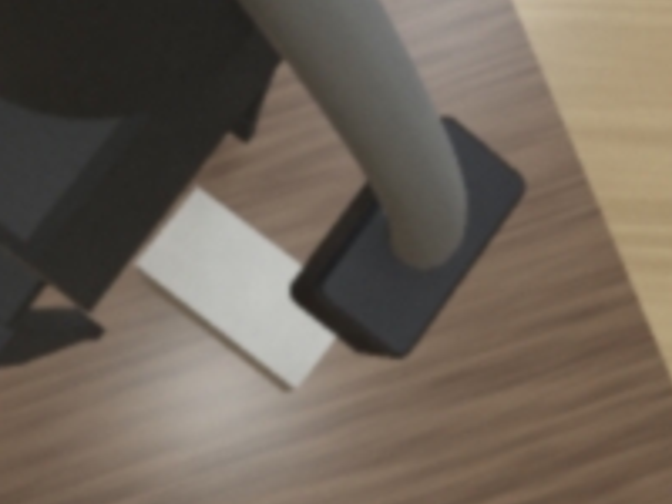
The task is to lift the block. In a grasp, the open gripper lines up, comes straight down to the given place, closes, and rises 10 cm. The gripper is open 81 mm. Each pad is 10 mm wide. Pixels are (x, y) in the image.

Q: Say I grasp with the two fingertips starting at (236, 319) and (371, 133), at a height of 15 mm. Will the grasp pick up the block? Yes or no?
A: No
